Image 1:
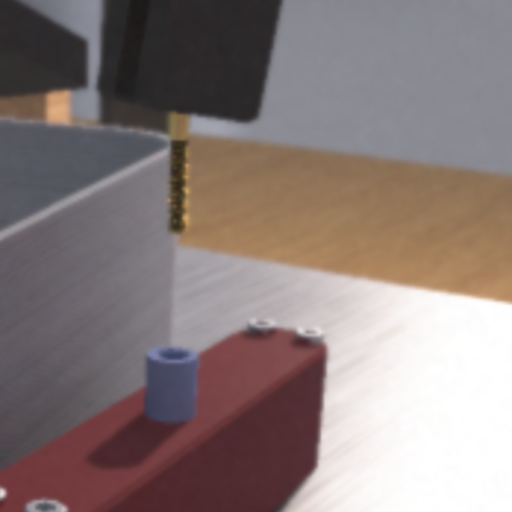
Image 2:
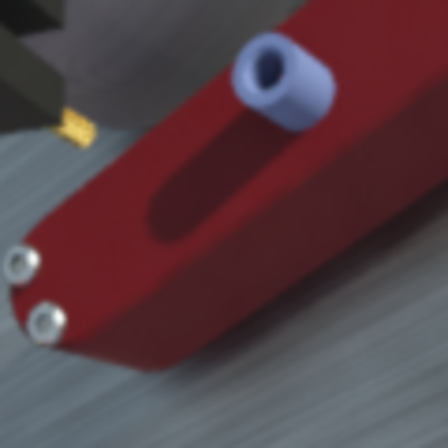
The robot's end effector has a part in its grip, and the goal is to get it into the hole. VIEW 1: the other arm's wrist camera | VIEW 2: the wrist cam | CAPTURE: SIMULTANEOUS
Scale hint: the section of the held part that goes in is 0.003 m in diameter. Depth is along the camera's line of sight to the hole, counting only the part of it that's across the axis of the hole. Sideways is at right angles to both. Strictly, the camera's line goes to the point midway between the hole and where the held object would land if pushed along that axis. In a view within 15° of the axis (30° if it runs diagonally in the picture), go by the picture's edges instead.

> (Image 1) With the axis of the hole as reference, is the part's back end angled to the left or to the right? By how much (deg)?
left, 1.9 degrees
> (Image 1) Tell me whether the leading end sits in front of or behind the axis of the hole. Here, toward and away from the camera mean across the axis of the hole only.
in front
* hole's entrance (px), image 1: (172, 354)
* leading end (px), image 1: (177, 232)
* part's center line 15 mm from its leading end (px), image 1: (178, 129)
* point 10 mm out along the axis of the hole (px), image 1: (175, 295)
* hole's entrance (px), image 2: (264, 70)
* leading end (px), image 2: (84, 135)
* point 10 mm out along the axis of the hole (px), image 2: (224, 42)
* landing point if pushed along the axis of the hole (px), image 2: (194, 188)
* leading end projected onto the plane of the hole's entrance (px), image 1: (170, 386)
